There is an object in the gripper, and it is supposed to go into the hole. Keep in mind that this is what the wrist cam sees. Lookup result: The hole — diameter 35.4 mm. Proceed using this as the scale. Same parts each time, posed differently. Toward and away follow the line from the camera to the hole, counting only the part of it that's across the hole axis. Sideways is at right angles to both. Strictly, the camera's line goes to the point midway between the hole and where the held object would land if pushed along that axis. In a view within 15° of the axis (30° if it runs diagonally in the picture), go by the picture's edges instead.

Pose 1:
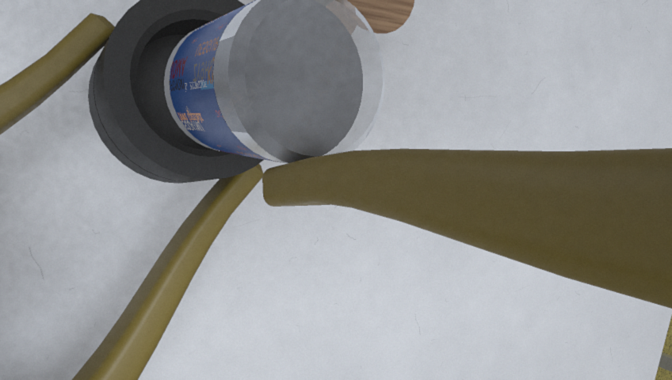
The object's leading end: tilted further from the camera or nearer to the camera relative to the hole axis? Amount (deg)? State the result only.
further, 5°
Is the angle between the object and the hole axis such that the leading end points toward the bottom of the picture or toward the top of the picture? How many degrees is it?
up, 7°

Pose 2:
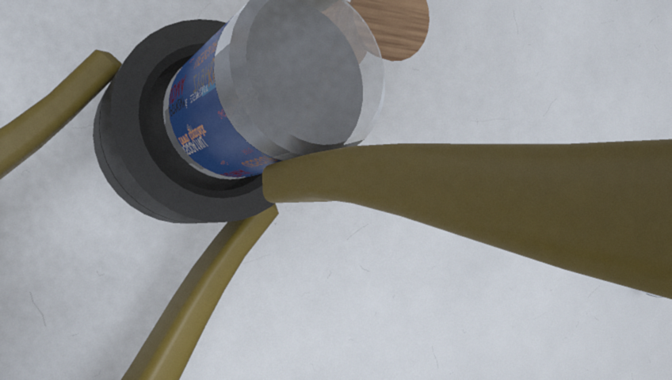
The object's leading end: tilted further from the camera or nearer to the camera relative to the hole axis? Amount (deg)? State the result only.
0°
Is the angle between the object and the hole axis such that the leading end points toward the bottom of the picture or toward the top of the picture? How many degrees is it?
0°

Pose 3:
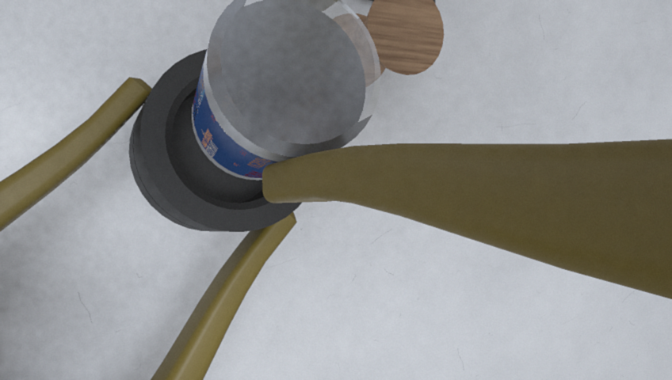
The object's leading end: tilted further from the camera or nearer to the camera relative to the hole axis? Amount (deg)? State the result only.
further, 7°
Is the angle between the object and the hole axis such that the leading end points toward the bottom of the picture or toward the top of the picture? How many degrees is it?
down, 4°
